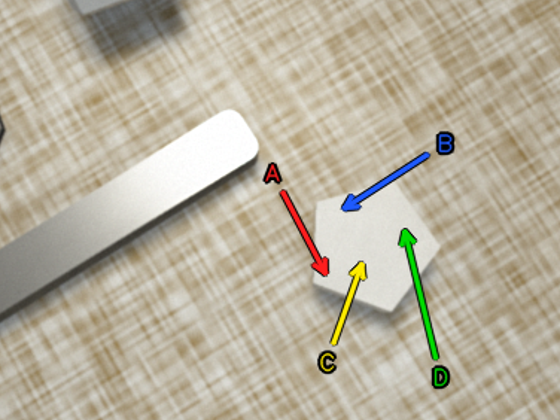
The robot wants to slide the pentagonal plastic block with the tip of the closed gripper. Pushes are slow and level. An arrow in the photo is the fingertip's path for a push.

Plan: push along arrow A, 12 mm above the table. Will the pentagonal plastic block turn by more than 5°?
Yes.

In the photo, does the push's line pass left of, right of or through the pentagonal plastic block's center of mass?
Left of it

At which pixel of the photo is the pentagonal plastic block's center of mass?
(368, 247)
